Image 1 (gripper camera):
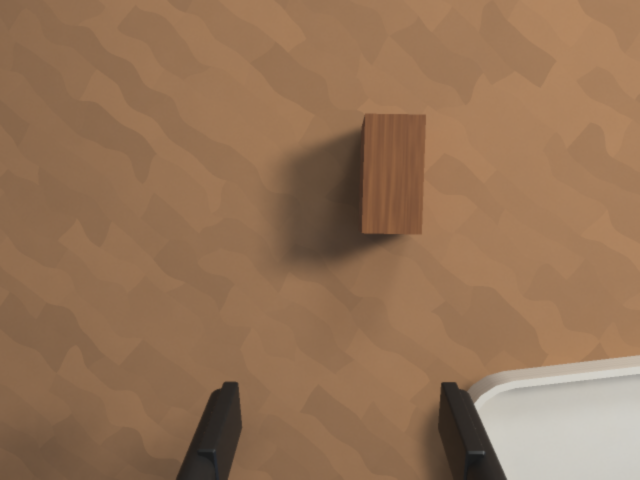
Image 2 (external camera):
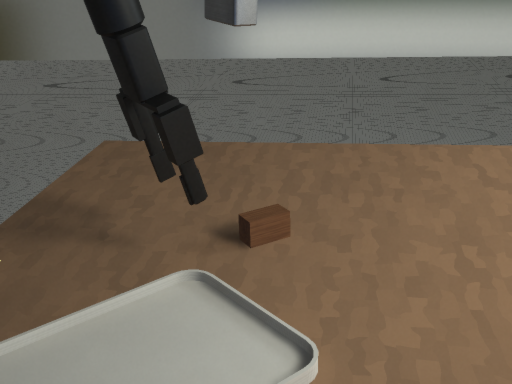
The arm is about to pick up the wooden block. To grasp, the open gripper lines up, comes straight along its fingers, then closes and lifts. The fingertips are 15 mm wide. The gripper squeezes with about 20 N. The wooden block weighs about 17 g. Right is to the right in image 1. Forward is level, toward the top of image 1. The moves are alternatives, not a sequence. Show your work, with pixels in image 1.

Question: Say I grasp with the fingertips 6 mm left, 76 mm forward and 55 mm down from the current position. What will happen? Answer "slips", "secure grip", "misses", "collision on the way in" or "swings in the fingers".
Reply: Open fingertips: [251, 175] and [398, 174]
Their height above the table: 10 mm
Way in: a finger hits the wooden block at [414, 205].
Answer: collision on the way in

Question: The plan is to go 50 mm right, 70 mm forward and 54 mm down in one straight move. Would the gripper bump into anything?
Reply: Path of the gripper's tip: [339, 405] to [457, 191]
Height above the table: 64 mm to 10 mm
After 82 mm, a finger hits the wooden block at [361, 232].
Answer: Yes
